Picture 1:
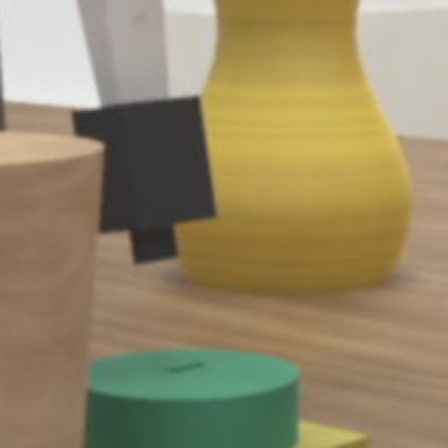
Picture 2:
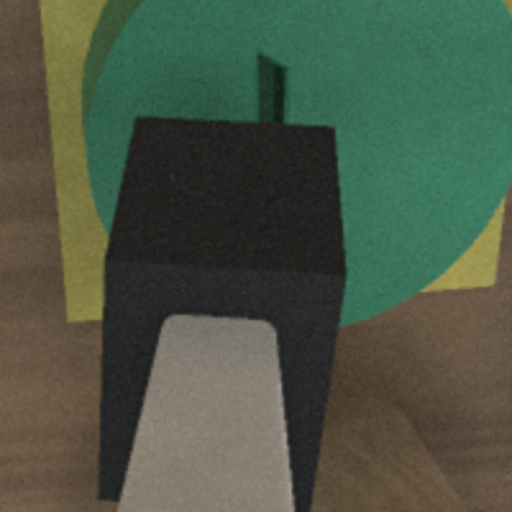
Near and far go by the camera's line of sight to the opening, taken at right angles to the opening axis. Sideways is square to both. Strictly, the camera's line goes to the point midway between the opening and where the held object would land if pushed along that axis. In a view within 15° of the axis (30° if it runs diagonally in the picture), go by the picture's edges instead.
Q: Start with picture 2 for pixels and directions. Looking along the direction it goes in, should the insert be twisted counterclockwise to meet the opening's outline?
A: Yes.
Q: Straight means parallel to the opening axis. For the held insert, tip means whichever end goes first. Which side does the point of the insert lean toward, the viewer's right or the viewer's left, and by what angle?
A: The viewer's right, 9°
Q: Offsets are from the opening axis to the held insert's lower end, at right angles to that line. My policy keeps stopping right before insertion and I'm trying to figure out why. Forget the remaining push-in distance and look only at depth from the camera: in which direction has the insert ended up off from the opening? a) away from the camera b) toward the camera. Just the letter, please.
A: b
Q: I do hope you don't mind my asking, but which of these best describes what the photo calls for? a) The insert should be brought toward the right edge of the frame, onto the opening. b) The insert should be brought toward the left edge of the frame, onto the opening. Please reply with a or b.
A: a
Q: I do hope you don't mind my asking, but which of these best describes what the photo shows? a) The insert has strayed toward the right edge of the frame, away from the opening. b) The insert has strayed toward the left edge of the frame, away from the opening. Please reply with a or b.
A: b
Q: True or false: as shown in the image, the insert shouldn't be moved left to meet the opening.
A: True
